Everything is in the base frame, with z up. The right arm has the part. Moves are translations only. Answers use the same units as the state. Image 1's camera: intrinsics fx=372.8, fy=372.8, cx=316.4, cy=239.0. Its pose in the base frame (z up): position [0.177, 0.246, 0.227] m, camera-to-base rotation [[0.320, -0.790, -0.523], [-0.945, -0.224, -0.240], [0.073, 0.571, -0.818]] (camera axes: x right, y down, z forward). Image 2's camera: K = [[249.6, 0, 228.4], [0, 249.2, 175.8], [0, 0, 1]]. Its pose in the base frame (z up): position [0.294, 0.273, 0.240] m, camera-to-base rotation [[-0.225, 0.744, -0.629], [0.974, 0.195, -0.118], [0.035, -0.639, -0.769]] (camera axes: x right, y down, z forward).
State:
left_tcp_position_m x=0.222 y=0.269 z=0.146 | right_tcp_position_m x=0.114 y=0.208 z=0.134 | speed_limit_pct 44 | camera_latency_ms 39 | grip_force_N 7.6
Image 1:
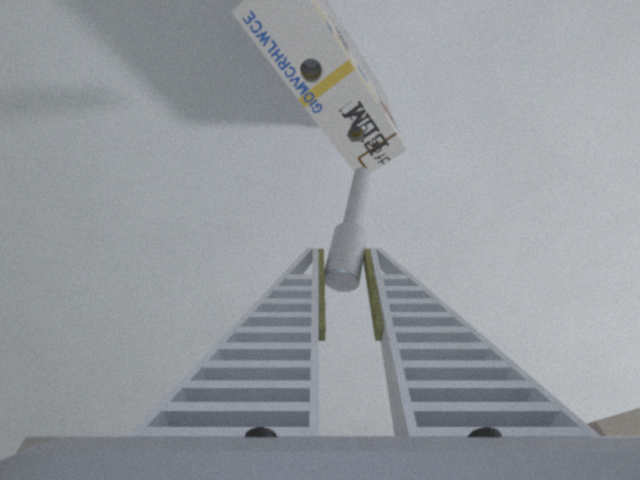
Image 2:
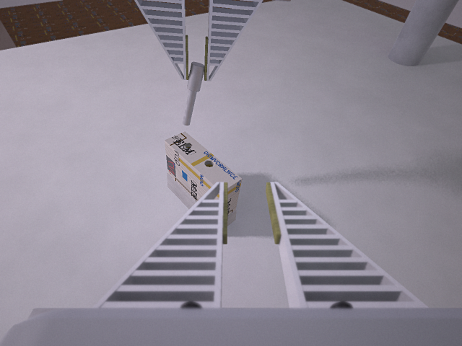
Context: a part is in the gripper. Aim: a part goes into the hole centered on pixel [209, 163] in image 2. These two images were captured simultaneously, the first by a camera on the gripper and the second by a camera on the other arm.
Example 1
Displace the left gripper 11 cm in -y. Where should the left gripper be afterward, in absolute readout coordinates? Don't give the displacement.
x=0.222 y=0.159 z=0.146
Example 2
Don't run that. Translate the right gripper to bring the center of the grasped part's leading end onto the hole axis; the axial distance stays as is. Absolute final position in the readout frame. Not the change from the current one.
x=0.139 y=0.238 z=0.134
